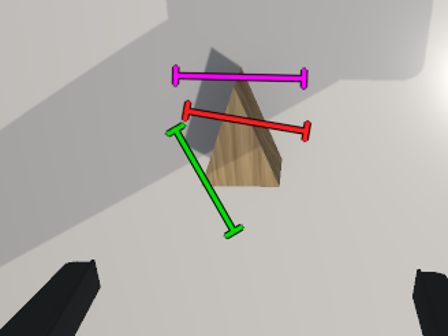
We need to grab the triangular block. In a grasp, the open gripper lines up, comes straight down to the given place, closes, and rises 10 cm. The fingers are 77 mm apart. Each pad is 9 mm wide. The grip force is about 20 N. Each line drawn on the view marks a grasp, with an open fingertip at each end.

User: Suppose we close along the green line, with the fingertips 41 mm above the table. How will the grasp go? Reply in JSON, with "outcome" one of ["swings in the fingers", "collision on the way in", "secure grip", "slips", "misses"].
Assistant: {"outcome": "misses"}
